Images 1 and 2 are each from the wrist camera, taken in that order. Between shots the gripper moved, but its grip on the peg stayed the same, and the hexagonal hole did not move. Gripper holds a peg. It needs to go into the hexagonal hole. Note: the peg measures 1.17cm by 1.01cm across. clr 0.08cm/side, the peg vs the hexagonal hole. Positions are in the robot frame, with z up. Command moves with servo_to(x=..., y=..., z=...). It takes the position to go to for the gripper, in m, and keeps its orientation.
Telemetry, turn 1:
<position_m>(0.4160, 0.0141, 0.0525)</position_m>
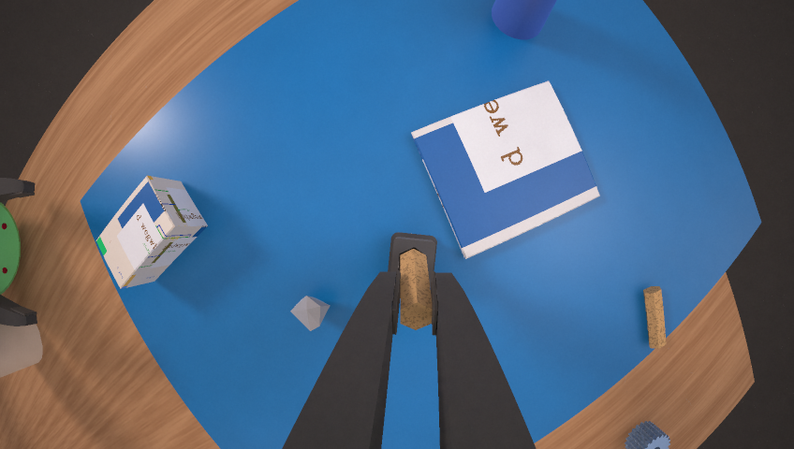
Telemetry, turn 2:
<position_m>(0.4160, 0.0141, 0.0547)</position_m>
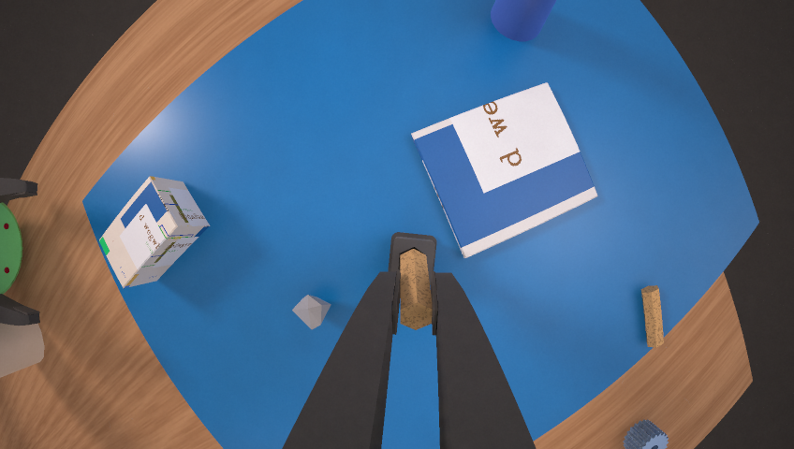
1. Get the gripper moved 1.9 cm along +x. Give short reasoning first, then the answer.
Now at (0.4160, 0.0141, 0.0547)
Move by (0.0190, 0.0000, 0.0000)
x: 0.4160 + 0.0190 = 0.4350
y: 0.0141 + 0.0000 = 0.0141
z: 0.0547 + 0.0000 = 0.0547
Final answer: servo_to(x=0.4350, y=0.0141, z=0.0547)

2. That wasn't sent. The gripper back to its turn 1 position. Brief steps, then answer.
Now at (0.4160, 0.0141, 0.0547)
Move by (0.0000, 0.0000, -0.0022)
x: 0.4160 + 0.0000 = 0.4160
y: 0.0141 + 0.0000 = 0.0141
z: 0.0547 - 0.0022 = 0.0525
Final answer: servo_to(x=0.4160, y=0.0141, z=0.0525)
